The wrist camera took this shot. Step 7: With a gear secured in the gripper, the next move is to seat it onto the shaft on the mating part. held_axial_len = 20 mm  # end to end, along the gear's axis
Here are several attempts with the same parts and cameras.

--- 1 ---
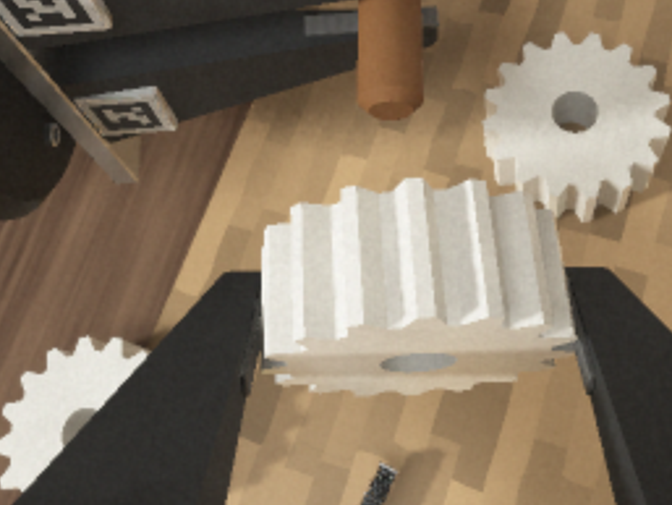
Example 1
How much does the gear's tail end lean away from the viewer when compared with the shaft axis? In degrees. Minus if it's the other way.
-4.9
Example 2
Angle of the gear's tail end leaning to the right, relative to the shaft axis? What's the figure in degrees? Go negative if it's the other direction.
3.5
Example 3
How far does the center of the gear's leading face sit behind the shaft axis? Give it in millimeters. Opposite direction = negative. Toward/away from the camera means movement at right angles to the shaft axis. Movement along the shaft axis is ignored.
1.6
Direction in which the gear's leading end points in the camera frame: [-0.05, -0.88, 0.47]

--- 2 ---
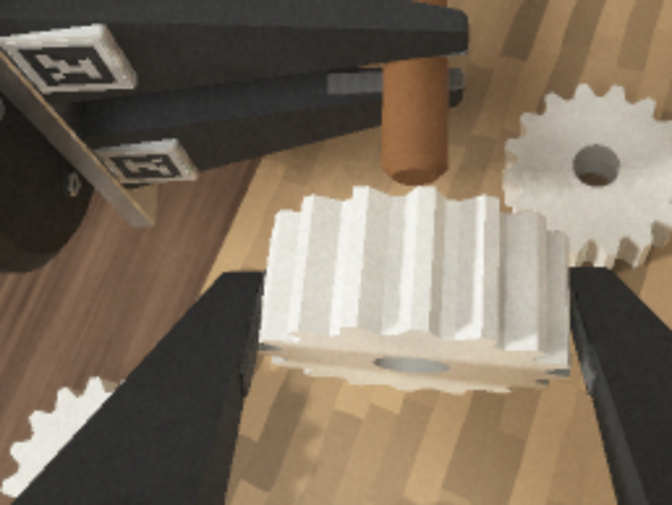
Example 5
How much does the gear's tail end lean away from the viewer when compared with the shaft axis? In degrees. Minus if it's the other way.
-1.4
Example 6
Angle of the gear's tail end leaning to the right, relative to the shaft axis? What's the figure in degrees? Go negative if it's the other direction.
-2.7
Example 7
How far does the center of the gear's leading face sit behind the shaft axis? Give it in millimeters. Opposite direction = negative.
-1.4
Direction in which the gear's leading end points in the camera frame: [0.08, -0.90, 0.42]

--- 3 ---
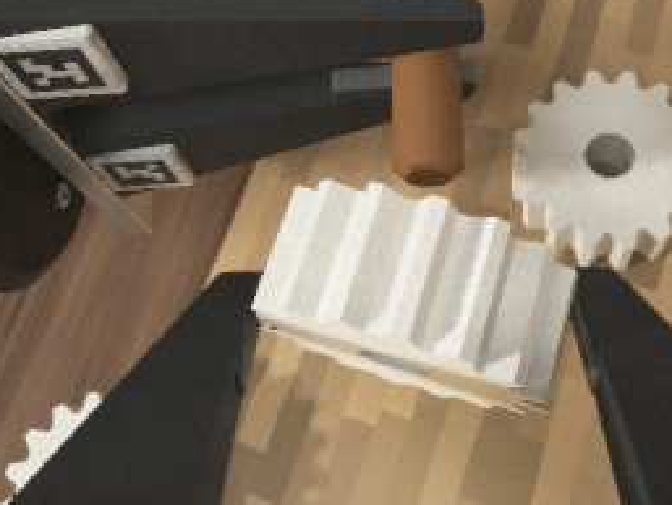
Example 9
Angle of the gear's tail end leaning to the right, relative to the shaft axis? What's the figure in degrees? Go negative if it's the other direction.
-17.6
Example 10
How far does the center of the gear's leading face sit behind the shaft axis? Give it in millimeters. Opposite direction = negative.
7.0
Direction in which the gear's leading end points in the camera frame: [0.31, -0.88, 0.35]

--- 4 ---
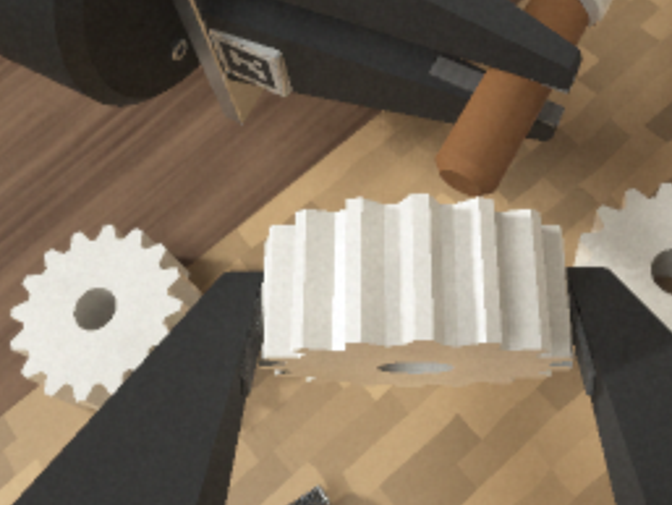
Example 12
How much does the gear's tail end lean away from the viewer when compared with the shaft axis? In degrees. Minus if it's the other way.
-3.2
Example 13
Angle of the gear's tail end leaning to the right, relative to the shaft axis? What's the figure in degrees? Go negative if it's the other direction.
30.1
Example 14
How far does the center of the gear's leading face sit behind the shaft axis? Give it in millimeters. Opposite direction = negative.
-0.1
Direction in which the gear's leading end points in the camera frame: [0.00, -0.92, 0.39]

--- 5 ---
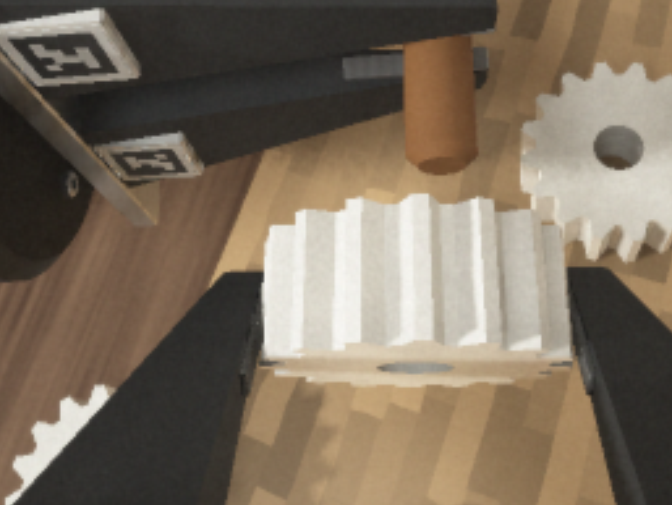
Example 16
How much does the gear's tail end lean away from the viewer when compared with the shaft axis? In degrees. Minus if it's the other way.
0.0
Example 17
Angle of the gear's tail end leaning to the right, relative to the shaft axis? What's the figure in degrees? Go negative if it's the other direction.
0.0
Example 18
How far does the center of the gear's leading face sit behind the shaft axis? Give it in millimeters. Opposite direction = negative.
8.3
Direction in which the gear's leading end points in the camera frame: [0.00, -0.92, 0.39]

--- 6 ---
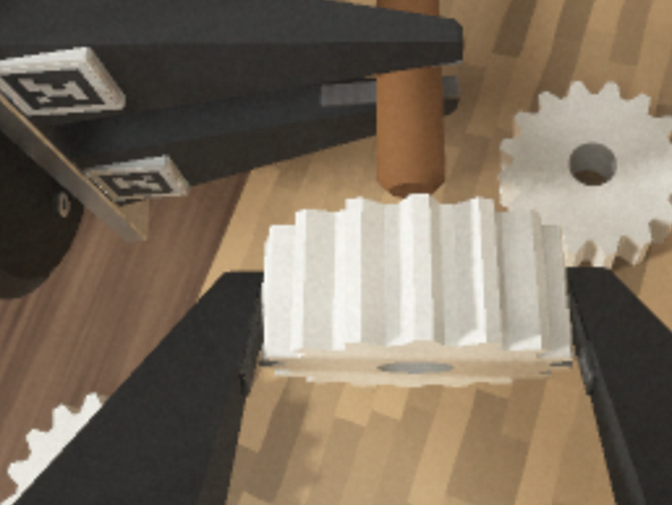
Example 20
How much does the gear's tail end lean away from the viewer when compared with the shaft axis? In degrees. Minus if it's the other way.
0.0
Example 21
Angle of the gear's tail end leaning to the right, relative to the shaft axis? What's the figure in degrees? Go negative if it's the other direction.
0.0
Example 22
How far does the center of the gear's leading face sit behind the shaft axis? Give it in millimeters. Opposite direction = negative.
0.0
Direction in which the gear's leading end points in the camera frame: [0.00, -0.92, 0.39]

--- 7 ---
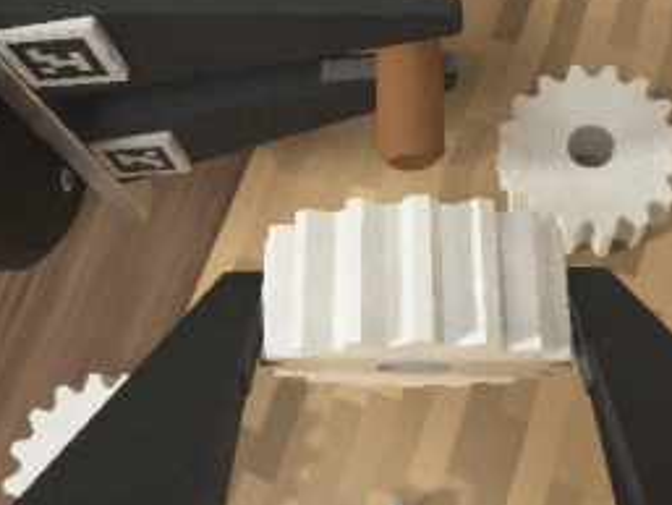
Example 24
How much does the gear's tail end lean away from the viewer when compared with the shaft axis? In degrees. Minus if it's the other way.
0.1
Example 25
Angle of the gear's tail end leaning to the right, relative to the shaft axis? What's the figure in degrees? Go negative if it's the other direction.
0.0
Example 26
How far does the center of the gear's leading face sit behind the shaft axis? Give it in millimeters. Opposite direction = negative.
0.1
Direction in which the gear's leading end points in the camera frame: [0.01, -0.92, 0.39]

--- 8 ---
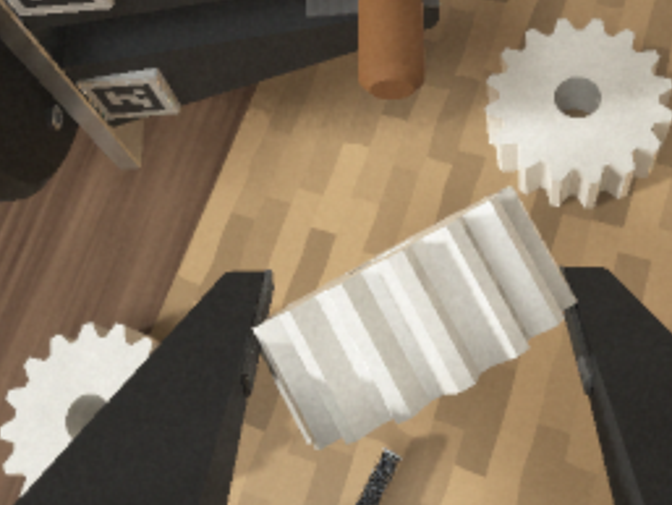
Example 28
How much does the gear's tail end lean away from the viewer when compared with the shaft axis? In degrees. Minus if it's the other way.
17.5
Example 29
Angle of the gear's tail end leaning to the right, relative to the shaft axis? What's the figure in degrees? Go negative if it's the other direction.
28.2
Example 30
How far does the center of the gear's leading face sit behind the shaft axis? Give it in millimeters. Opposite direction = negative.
1.9
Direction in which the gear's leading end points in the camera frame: [-0.48, -0.87, 0.10]
